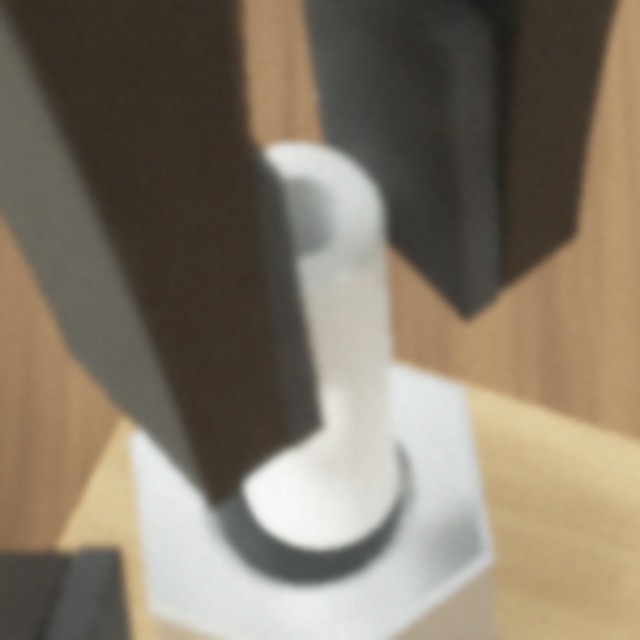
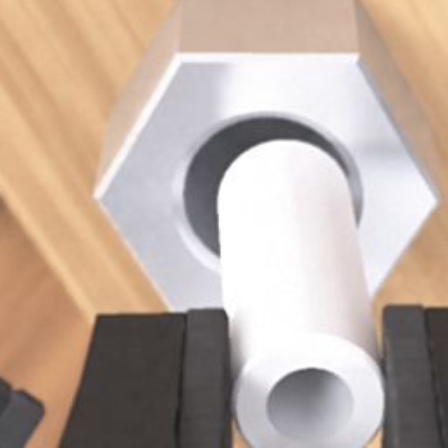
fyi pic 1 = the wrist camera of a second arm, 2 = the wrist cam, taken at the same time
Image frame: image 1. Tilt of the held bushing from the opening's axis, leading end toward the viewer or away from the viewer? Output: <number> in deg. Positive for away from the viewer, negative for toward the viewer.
-1

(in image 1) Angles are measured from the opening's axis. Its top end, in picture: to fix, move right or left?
left

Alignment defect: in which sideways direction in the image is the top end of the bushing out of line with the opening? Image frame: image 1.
Right

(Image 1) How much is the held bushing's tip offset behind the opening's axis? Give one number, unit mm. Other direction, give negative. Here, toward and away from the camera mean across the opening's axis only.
1
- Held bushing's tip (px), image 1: (323,479)
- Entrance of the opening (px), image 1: (308,493)
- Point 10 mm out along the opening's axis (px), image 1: (291,412)
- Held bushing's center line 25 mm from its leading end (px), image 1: (295,234)
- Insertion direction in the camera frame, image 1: [0.00, 0.37, 0.93]
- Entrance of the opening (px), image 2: (267,200)
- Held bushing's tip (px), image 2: (284,201)
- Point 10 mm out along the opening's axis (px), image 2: (267,268)
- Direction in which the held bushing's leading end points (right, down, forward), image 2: [-0.06, -0.52, 0.85]
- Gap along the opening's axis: 0 mm
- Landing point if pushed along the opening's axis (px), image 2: (284,199)
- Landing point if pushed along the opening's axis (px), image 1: (323,482)

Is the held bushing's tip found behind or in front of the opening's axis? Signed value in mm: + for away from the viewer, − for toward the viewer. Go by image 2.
0
